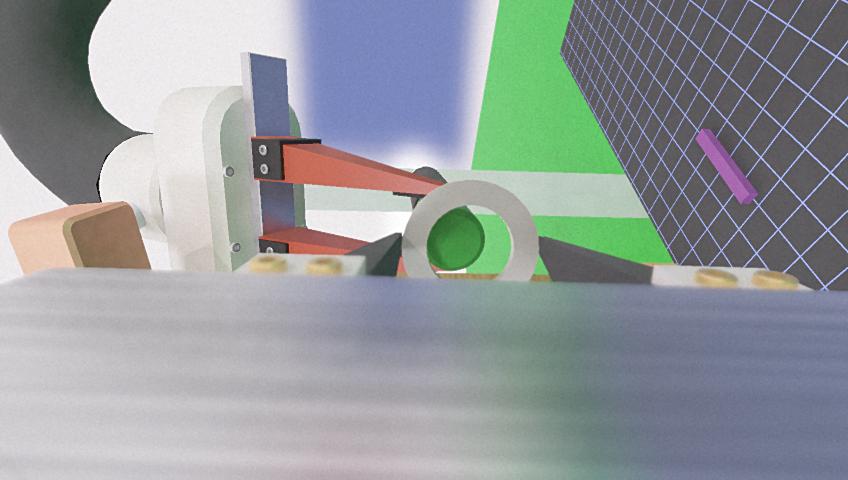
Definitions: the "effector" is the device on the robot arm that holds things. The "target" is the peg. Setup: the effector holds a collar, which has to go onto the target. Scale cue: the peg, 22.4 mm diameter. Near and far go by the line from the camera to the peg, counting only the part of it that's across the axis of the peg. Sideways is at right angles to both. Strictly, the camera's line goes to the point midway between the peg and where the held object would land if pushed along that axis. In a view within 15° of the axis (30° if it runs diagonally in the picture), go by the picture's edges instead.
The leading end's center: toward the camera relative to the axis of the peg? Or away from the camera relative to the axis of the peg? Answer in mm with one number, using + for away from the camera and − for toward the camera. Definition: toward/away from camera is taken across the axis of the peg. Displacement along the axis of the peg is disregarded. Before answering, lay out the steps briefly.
Leading end at [468, 246], peg at [453, 241]
Gap along the axis ≈ 2.8 mm
Pushed straight on, it lands at [467, 244]
Its miss has a component of 8.6 px away from the camera
Scale that way ≈ 2.81 px/mm
Offset = 8.6 / 2.81 = 3.1 mm
Final answer: 3.1
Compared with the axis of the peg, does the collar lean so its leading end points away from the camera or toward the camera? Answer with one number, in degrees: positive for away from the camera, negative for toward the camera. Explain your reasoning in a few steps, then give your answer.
If it were straight, the collar would be seen about 18° from end-on
It's seen about 11° from end-on
Its tail end leans 18 - 11 = 7° toward the camera, so its leading end points away from the camera
Final answer: 7
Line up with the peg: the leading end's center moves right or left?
Left
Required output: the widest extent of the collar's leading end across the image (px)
133 px
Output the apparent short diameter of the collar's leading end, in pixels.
129 px
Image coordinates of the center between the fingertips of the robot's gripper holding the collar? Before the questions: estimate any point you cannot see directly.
[469, 240]
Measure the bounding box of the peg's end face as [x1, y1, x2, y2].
[427, 215, 480, 267]
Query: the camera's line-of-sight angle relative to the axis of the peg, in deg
17°
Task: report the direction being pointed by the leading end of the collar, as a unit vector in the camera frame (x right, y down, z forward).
[0.02, -0.17, 0.99]
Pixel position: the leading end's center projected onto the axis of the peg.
[454, 243]
